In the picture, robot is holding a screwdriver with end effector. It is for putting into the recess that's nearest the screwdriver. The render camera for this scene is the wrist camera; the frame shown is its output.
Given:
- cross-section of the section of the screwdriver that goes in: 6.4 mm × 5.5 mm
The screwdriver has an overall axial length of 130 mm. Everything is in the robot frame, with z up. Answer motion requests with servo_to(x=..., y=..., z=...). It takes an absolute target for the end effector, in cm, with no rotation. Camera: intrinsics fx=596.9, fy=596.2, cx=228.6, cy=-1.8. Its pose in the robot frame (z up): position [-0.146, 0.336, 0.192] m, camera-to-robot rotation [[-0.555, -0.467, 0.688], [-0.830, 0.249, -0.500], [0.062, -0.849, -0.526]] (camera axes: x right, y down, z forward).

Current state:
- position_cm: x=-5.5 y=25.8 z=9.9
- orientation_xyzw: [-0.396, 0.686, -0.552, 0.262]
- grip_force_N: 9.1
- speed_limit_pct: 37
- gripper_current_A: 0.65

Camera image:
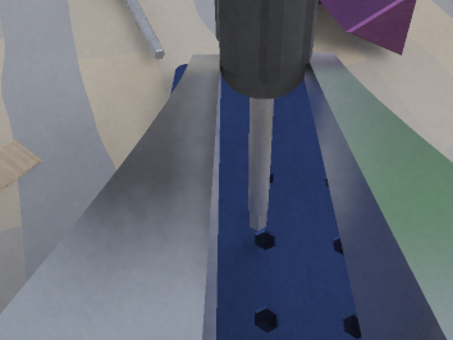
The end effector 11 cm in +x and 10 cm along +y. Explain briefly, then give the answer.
Now at x=-5.5 y=25.8 z=9.9
Move by x=11.0 y=10.0 z=0.0
x: -5.5 + 11.0 = 5.5
y: 25.8 + 10.0 = 35.8
z: 9.9 + 0.0 = 9.9
Answer: servo_to(x=5.5, y=35.8, z=9.9)

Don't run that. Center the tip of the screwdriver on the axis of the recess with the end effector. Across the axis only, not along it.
servo_to(x=-5.8, y=25.7, z=9.9)
